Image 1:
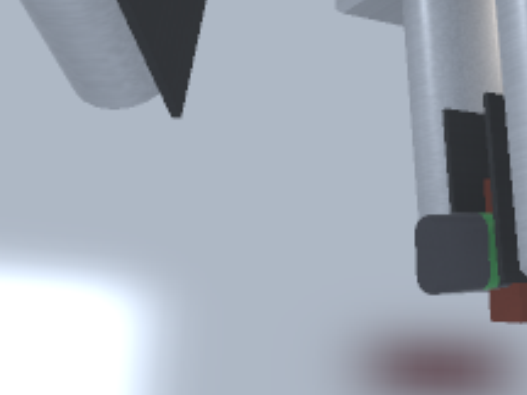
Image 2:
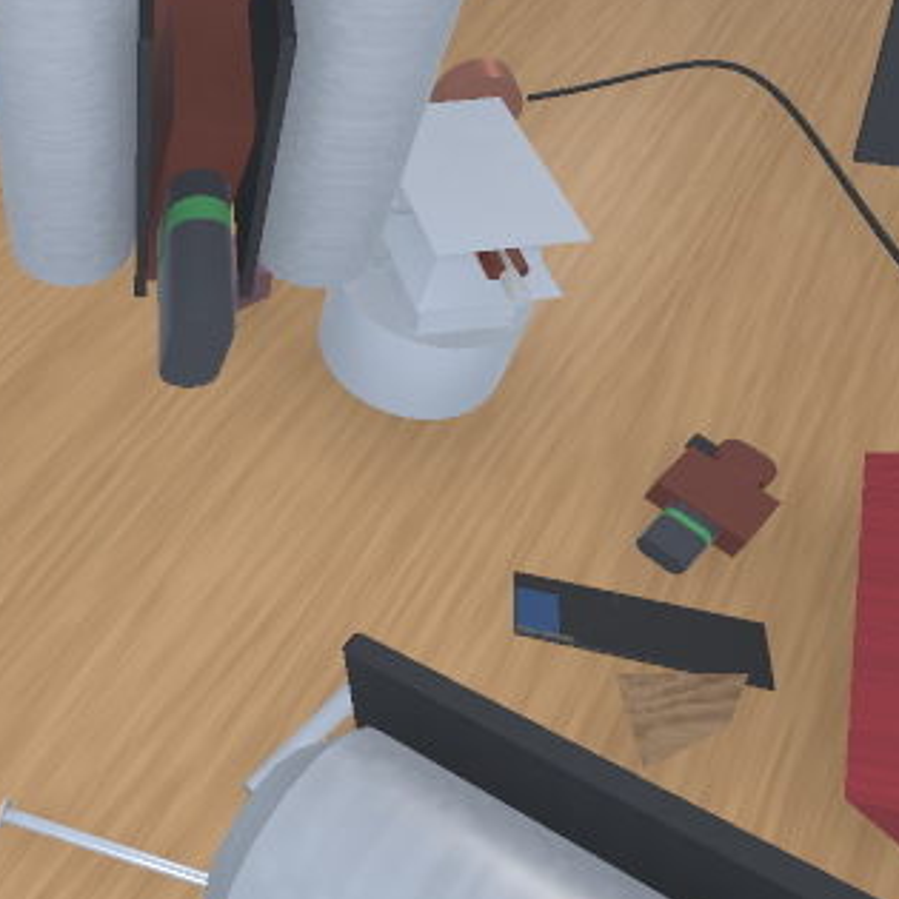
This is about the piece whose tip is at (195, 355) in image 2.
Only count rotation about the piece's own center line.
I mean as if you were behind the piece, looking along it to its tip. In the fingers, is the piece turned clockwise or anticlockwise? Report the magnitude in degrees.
Anticlockwise, 7 degrees
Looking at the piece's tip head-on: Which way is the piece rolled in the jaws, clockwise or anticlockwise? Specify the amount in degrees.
Clockwise, 7 degrees
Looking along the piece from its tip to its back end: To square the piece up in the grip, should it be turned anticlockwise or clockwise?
Anticlockwise
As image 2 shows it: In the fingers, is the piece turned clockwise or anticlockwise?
Clockwise
